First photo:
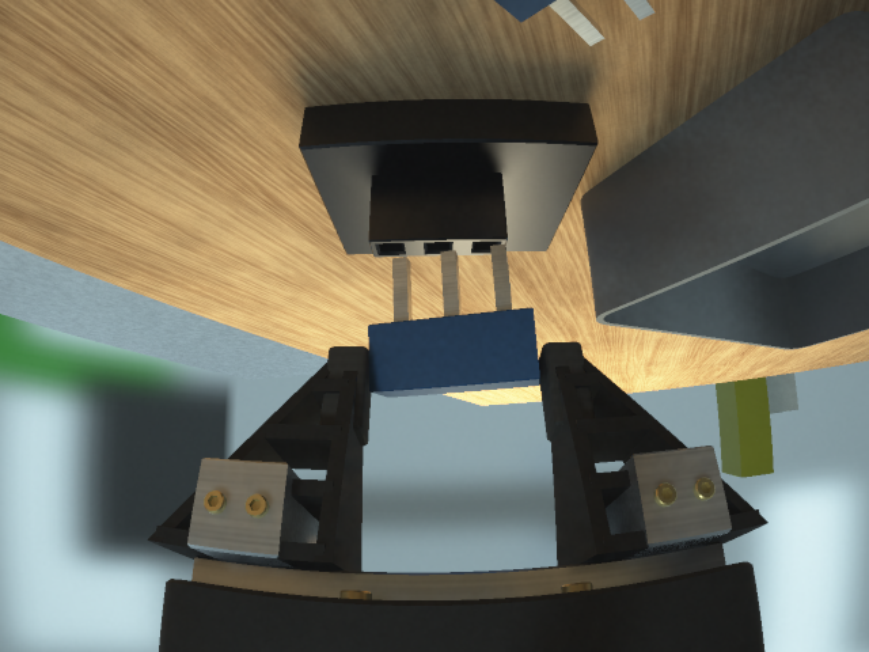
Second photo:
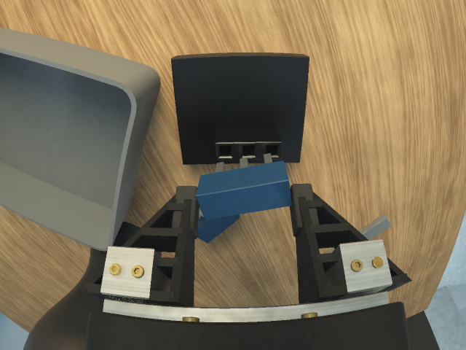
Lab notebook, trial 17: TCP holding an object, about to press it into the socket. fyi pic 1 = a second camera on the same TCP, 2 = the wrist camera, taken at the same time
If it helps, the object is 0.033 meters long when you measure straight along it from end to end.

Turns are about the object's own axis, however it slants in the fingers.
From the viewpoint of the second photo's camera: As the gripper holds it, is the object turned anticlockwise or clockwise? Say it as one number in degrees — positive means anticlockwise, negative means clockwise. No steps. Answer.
12

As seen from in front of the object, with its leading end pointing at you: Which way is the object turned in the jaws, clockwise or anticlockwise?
Clockwise
